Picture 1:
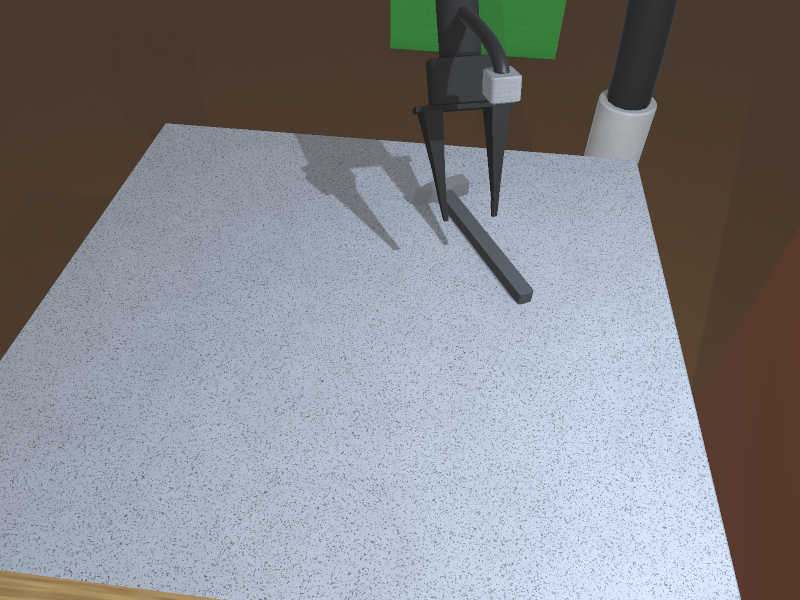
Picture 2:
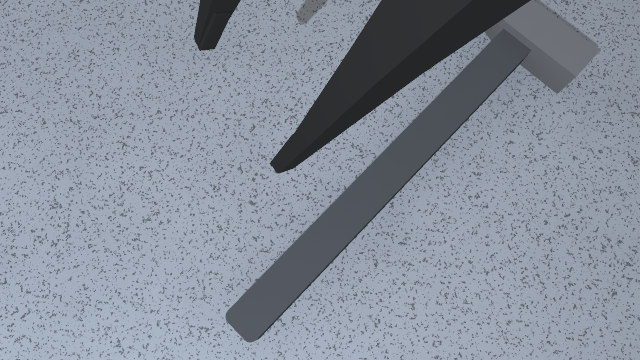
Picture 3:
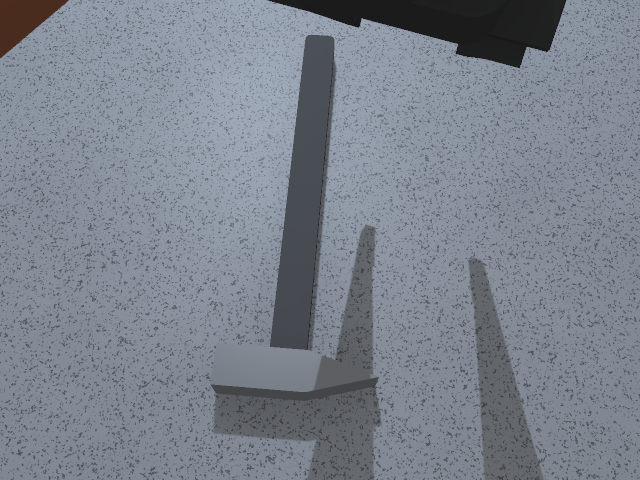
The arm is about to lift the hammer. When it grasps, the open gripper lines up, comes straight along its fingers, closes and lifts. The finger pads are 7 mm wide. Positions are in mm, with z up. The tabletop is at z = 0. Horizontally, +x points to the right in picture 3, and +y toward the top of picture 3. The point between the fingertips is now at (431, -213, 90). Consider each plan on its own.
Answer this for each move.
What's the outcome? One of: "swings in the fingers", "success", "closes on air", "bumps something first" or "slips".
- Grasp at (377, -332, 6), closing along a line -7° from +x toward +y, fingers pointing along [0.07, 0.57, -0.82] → success
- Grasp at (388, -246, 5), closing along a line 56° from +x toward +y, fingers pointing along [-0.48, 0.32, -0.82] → bumps something first
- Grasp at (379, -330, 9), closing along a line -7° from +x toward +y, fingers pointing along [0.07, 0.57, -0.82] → success
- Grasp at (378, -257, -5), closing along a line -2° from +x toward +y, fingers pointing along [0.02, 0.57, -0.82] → bumps something first
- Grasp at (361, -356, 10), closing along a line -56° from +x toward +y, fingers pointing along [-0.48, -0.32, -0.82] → bumps something first
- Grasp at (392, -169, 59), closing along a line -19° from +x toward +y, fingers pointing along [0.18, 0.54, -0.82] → closes on air
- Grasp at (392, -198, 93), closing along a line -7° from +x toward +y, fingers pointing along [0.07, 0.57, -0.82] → closes on air
